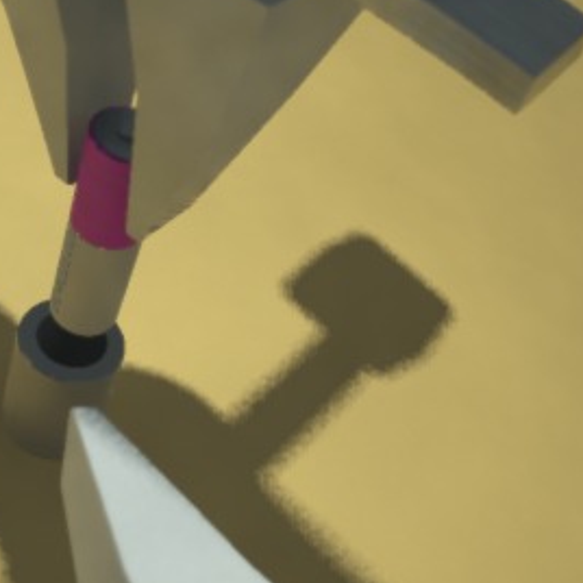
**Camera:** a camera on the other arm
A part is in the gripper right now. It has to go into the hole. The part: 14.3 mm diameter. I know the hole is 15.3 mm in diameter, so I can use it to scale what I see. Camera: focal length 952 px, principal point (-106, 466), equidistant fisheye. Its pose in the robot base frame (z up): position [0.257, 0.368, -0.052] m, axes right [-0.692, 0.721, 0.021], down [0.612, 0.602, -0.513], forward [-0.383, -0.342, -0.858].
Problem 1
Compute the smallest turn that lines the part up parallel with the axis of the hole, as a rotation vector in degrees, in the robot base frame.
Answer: [2, -4, 0]
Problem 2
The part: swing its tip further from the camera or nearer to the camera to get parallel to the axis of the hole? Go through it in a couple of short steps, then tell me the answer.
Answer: Tip at (83, 308)
50 mm back along its center line: (131, 133)
If it were straight, that would be at (133, 117)
The difference has a component of 14.8 px nearer to the camera
At about 3.5 px/mm, that's 14.8 / 3.5 = 4.2 mm
Its upper end leans asin(4.2 / 50) = 5° that way, so its tip points further from the camera
Answer: Nearer
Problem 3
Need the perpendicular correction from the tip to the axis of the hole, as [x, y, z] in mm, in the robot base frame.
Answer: [3.5, 0.9, 0.0]
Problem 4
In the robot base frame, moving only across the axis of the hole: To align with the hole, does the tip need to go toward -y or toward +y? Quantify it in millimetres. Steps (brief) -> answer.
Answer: Move to the right ≈ -0.7 mm, along [-0.43, 0.90, 0.00]
Move further from the camera ≈ -3.5 mm, along [-0.90, -0.43, 0.00]
y: -0.7 × 0.9 + -3.5 × -0.43 = 0.9 mm
Answer: 0.9 mm +y
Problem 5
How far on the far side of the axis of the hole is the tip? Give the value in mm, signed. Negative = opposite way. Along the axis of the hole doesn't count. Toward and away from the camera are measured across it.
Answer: 3.5
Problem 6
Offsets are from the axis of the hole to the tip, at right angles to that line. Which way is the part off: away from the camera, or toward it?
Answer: away
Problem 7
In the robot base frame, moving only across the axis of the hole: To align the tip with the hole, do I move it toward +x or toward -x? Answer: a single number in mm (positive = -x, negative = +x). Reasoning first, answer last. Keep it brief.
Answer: Move to the right ≈ -0.7 mm, along [-0.43, 0.90, 0.00]
Move further from the camera ≈ -3.5 mm, along [-0.90, -0.43, 0.00]
x: -0.7 × -0.43 + -3.5 × -0.9 = 3.5 mm
Answer: -3.5
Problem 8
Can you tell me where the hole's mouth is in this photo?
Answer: (72, 338)
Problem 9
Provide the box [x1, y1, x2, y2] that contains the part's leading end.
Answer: [49, 280, 117, 336]
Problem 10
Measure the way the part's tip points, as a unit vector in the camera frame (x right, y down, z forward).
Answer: [0.00, 0.44, 0.90]
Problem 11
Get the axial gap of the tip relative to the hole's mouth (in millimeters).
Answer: 6.2
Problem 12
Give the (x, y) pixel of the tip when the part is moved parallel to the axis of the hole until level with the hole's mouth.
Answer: (78, 327)
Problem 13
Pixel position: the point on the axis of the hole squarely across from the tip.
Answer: (77, 319)
